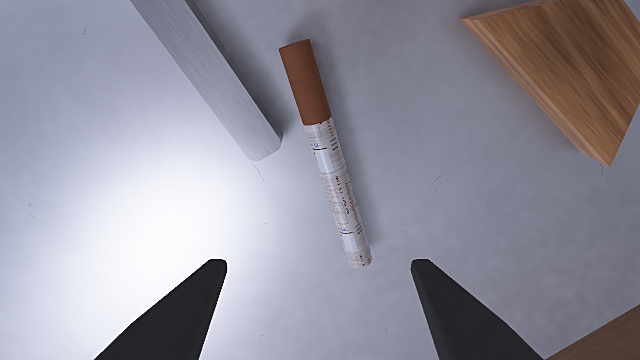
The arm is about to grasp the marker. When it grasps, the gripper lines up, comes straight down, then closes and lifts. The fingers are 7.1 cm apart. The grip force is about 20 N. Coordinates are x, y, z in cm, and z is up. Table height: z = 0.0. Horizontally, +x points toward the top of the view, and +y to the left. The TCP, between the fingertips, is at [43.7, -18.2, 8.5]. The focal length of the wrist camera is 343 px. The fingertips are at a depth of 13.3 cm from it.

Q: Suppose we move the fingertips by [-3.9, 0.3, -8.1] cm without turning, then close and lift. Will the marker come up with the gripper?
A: Yes
